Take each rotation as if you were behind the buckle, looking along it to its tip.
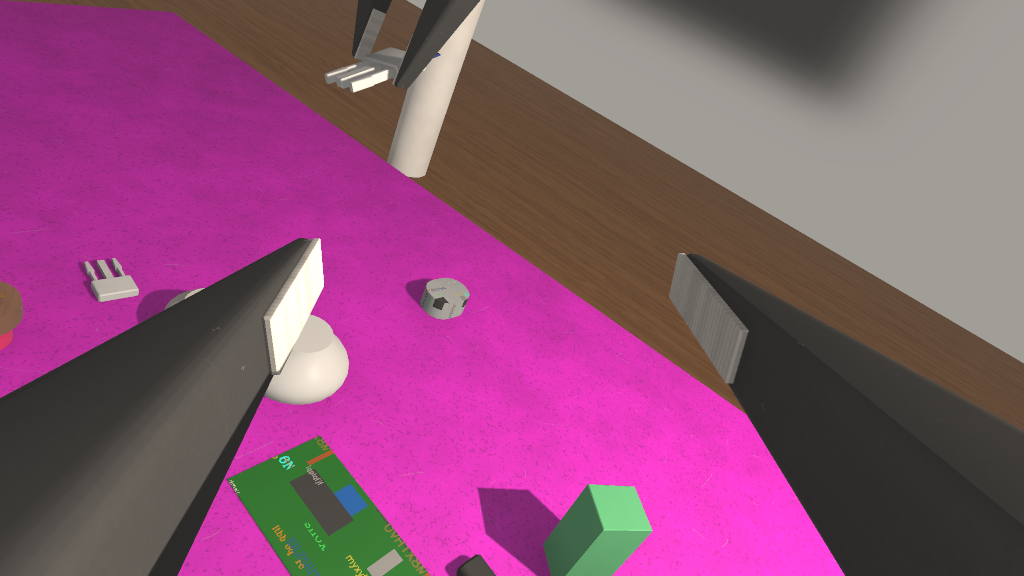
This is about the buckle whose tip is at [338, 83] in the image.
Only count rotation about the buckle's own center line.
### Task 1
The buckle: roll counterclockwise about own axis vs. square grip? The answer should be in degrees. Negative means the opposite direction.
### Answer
-15
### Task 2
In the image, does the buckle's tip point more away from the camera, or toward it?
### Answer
toward
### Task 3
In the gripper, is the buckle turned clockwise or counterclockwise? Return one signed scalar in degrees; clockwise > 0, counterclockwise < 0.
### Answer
15
